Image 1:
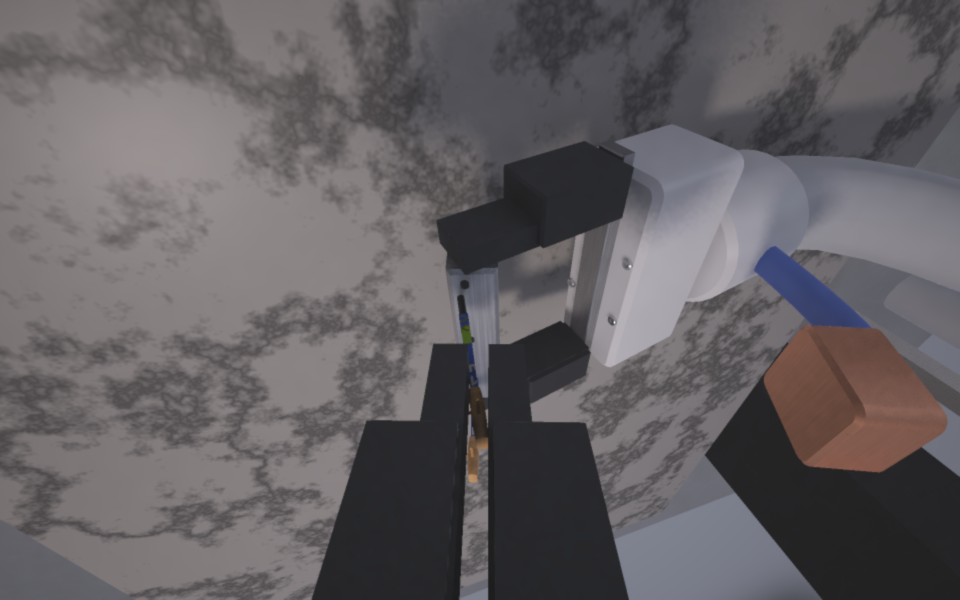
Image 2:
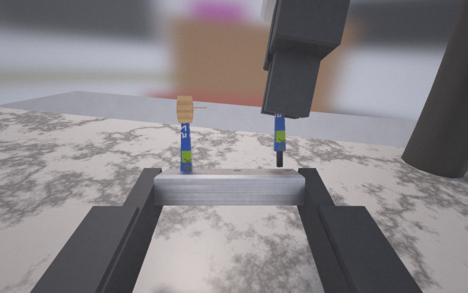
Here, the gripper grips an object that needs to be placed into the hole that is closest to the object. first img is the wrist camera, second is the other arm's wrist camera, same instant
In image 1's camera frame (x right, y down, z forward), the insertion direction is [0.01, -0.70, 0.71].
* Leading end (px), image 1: [460, 298]
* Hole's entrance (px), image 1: [464, 284]
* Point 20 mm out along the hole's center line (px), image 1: [462, 329]
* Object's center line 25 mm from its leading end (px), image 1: [469, 358]
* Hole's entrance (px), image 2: [287, 170]
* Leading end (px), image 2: [279, 166]
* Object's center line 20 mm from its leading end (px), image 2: [279, 132]
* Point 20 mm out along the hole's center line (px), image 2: [288, 135]
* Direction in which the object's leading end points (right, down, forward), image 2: [0.06, 0.97, 0.25]
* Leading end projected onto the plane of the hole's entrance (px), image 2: [279, 169]
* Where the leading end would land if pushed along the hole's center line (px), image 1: [460, 294]

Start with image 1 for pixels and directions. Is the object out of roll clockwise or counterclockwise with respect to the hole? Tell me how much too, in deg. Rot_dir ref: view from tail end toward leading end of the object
Can't tell exactly from this view: somewhere between 18° clockwise and 11° counterclockwise. I'd look again from closer, or from another side.

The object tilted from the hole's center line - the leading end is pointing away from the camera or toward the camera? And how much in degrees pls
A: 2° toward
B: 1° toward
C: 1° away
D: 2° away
A

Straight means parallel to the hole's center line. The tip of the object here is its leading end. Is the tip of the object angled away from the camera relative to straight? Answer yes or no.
no

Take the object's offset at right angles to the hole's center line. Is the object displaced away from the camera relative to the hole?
Yes

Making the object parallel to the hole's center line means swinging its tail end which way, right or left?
Left

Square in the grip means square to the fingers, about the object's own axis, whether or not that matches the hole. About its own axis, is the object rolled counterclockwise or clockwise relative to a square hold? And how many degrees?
Can't tell exactly from this view: somewhere between 9° clockwise and 21° counterclockwise. A closer look or another angle would help.

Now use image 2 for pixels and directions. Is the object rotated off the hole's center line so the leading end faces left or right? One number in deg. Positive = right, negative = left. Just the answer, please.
1
